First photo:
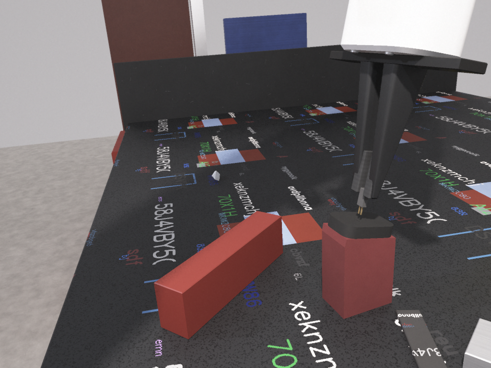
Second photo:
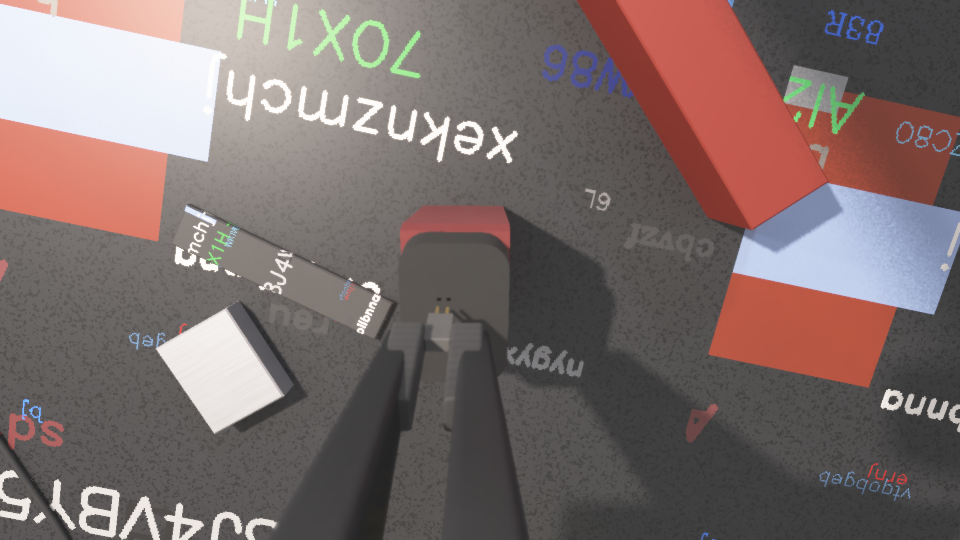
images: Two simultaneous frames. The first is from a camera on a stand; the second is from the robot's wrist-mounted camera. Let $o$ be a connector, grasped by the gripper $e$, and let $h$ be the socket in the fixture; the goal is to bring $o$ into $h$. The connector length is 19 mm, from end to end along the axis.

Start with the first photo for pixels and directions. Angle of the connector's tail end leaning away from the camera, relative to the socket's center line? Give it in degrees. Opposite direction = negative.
0
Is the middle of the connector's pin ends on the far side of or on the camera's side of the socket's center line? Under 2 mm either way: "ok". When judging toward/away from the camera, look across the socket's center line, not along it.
ok
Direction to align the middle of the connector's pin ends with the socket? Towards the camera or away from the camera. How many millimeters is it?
0 mm
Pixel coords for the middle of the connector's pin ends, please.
(359, 214)
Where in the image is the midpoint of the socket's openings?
(358, 220)
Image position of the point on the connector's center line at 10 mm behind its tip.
(362, 200)
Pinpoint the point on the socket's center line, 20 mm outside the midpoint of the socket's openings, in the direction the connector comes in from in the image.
(364, 193)
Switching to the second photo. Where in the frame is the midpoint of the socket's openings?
(444, 299)
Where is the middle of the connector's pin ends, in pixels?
(442, 308)
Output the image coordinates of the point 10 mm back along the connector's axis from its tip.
(439, 326)
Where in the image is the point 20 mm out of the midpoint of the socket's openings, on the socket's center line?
(438, 337)
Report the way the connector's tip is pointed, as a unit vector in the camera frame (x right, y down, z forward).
[0.01, -0.40, 0.92]
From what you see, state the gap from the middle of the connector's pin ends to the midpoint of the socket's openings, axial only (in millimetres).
5
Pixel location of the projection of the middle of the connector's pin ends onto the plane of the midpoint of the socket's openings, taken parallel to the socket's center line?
(443, 299)
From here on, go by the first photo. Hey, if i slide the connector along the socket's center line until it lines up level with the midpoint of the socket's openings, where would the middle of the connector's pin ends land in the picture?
(358, 220)
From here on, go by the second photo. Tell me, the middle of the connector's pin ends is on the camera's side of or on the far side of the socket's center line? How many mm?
0 mm
